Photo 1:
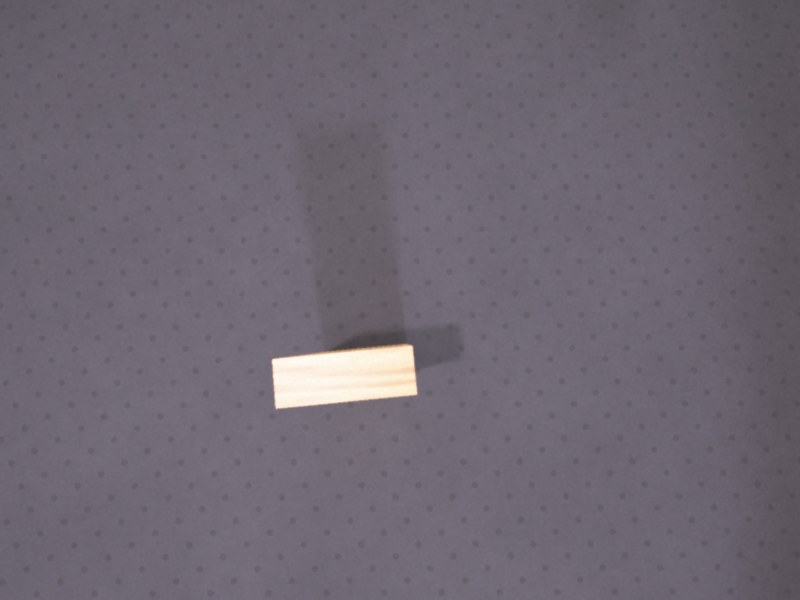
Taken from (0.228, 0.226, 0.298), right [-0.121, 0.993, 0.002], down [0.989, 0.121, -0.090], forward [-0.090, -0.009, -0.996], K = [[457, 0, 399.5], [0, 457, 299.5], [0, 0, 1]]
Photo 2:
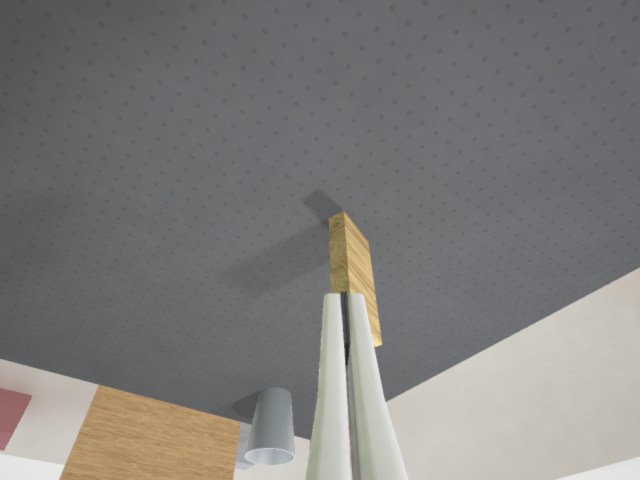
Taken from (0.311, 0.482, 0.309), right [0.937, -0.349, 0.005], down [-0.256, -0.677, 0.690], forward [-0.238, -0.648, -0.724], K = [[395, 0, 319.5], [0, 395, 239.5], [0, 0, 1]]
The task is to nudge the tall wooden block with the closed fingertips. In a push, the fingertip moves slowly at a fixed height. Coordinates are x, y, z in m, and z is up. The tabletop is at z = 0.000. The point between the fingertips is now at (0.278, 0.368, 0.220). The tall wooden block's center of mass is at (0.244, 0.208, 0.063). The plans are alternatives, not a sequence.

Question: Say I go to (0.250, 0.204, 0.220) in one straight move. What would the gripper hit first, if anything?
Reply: Nothing

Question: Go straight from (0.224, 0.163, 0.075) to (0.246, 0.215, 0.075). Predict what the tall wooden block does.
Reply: It starts to tip over.

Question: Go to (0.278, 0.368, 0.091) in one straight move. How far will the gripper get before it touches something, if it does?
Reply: All the way

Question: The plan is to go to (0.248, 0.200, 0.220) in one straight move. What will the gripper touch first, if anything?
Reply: Nothing
